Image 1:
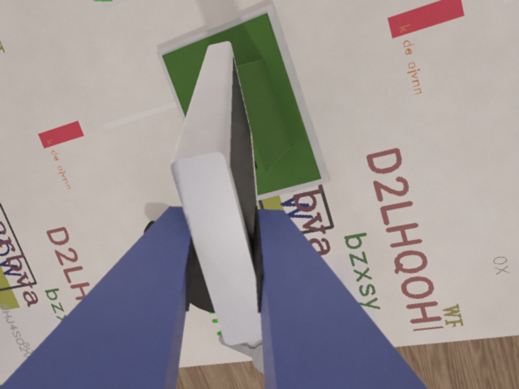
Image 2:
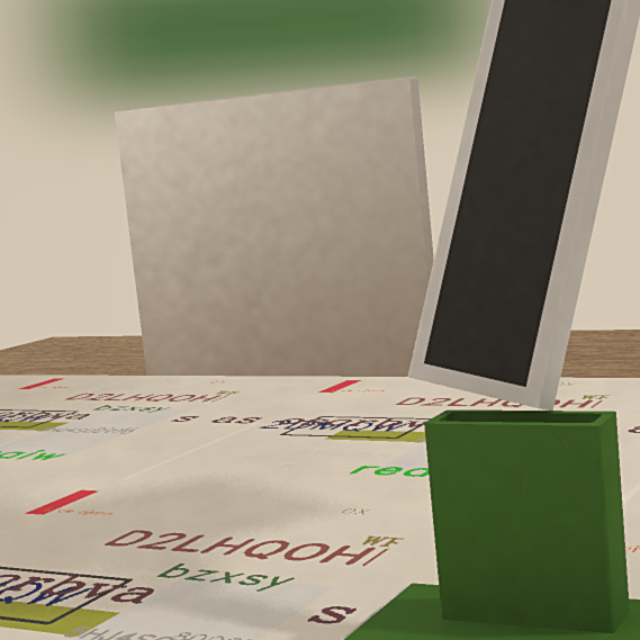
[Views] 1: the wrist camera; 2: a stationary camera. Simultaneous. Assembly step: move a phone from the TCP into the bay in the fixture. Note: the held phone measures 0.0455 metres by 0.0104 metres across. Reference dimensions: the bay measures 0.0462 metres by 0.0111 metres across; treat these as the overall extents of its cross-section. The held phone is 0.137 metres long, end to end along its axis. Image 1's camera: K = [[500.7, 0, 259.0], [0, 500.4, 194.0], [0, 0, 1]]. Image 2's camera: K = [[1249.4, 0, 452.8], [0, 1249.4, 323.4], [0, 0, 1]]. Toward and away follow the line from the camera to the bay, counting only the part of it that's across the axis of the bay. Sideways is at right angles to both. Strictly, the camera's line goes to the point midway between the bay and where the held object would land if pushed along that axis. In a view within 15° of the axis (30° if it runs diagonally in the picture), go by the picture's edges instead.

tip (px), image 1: (230, 93)
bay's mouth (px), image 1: (231, 127)
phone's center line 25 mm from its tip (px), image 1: (230, 108)
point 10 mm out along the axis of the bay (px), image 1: (224, 131)
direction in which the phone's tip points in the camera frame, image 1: [-0.04, -0.43, 0.90]
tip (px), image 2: (478, 393)
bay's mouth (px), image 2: (519, 417)
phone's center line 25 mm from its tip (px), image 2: (497, 309)
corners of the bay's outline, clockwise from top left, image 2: (436, 421), (452, 412), (603, 413), (591, 423)
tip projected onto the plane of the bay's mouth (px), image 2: (480, 411)
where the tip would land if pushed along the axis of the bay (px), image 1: (234, 92)
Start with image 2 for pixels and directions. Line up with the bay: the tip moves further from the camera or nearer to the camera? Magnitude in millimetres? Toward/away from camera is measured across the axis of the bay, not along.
12.4 mm nearer
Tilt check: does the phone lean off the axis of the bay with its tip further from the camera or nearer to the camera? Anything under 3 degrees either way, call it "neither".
nearer
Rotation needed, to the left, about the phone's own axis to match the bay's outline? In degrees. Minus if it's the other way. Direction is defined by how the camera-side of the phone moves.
-8.9
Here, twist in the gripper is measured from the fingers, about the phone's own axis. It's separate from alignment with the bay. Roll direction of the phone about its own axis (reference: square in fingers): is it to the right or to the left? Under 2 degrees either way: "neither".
right
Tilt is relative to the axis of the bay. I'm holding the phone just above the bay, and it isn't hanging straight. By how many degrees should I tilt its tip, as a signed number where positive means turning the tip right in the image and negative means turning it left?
17.2°
